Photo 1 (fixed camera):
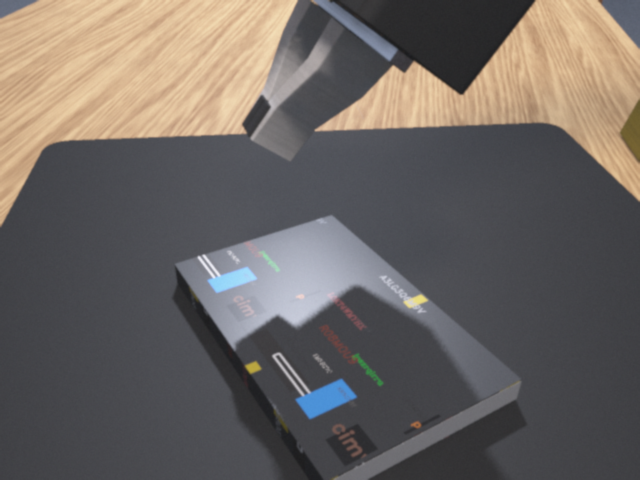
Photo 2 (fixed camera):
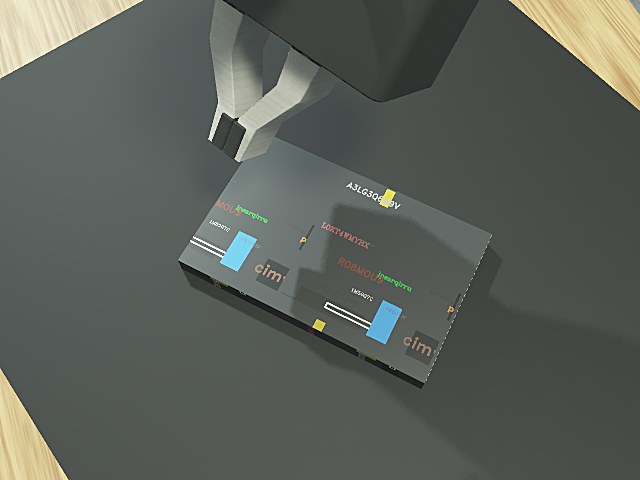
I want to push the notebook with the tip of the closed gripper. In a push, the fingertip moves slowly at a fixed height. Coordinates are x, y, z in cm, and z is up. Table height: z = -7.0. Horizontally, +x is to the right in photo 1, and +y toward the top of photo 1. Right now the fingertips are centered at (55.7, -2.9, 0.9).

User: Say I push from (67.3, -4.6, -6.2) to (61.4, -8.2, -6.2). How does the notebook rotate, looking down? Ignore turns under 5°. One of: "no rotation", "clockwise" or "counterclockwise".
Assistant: clockwise
